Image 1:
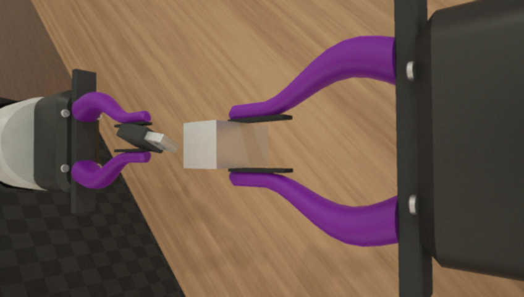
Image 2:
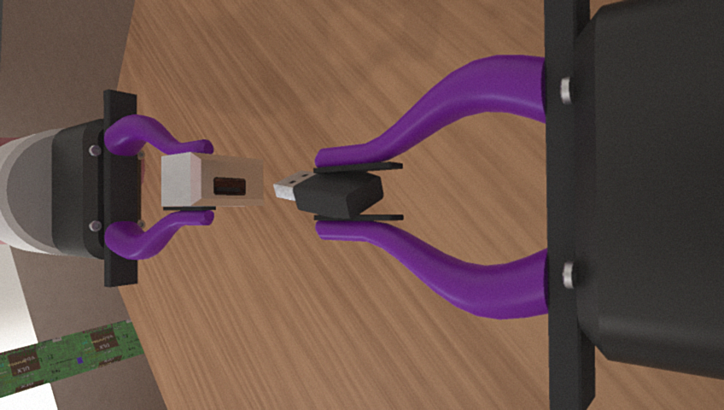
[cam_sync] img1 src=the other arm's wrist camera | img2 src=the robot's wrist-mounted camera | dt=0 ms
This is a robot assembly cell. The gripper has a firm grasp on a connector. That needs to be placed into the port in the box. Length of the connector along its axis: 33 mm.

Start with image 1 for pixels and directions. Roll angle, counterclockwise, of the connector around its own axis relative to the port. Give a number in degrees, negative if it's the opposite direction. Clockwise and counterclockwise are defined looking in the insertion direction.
+25
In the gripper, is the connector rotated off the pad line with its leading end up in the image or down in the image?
Down
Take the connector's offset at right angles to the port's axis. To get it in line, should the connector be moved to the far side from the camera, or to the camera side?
To the camera side, 2 mm.
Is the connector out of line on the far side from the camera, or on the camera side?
On the far side from the camera, 2 mm.
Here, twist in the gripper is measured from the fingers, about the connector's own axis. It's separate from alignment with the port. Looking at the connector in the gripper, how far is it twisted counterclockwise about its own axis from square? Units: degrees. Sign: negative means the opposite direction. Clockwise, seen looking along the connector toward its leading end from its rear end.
+25
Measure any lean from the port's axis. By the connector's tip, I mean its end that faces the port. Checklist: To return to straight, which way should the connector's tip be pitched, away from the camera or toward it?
The tip should be pitched 3° toward the camera.
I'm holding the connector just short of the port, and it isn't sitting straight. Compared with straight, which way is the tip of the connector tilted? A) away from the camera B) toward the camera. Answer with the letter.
A
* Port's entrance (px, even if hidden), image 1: [205, 141]
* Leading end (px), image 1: [170, 143]
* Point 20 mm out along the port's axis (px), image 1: [176, 142]
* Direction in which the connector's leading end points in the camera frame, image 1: [0.82, 0.14, -0.56]
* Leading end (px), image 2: [288, 183]
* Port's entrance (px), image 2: [230, 186]
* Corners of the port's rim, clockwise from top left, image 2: [214, 178], [244, 179], [244, 194], [214, 193]
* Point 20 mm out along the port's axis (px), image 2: [267, 184]
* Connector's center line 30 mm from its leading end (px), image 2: [357, 195]
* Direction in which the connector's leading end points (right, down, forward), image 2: [-0.74, -0.14, 0.66]
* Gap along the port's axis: 28 mm
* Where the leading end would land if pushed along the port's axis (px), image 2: [235, 186]
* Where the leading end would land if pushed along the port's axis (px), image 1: [209, 141]
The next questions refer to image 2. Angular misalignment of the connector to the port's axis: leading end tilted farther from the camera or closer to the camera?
Farther
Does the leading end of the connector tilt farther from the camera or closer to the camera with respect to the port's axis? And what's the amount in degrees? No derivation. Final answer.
Farther, 4°
